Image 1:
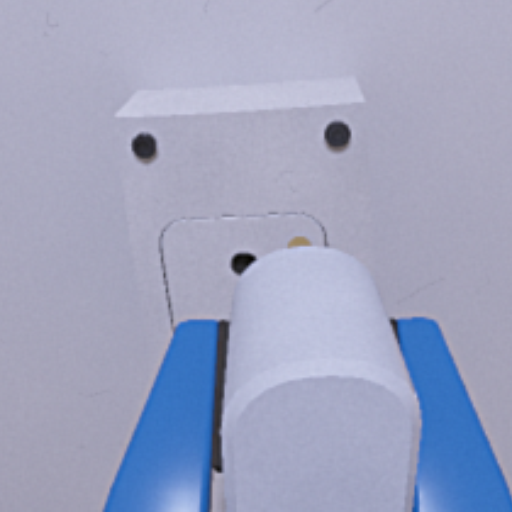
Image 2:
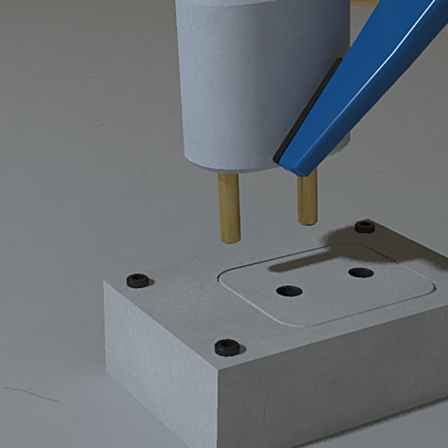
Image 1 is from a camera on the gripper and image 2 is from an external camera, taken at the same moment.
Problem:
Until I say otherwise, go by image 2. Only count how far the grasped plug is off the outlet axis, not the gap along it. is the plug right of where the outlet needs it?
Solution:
no

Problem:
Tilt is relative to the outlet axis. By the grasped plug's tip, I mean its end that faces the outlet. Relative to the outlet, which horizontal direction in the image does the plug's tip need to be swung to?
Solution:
Left

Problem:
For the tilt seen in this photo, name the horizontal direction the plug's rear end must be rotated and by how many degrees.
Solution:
Right, 3°

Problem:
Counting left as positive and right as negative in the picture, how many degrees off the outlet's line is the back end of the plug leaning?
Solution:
3°

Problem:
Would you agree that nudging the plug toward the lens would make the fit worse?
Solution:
No

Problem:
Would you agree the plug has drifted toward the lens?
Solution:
No

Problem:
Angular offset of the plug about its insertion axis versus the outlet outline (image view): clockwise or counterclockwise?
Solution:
clockwise

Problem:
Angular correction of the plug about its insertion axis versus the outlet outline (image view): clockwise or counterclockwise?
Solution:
counterclockwise

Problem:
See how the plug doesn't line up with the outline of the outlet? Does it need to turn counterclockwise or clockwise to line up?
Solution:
counterclockwise
